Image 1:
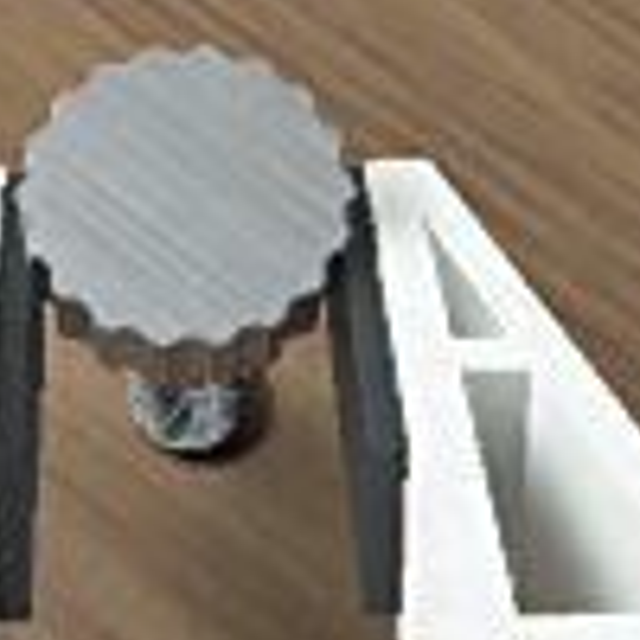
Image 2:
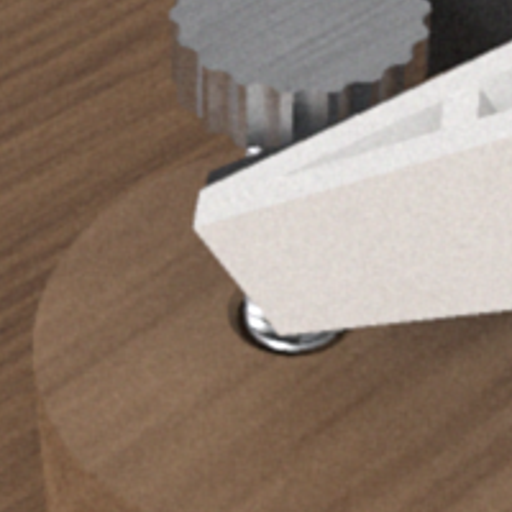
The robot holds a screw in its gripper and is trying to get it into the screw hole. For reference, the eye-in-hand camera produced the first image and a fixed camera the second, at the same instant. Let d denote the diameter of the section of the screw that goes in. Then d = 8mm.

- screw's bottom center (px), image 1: [186, 397]
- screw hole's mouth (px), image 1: [207, 397]
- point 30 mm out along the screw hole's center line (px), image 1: [216, 191]
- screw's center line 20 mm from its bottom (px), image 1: [185, 275]
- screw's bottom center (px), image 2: [293, 319]
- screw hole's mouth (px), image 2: [293, 310]
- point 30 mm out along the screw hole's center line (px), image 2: [290, 16]
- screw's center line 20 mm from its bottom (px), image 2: [297, 130]
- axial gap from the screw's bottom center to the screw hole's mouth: 0.4 mm
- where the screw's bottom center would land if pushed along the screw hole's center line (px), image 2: [293, 323]
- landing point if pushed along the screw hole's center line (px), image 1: [186, 400]
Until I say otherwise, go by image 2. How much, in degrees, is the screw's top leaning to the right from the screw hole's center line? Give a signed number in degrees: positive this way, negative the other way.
1
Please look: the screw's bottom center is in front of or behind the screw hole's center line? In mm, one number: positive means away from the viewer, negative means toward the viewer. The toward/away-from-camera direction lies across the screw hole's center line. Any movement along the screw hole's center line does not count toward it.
-1.5
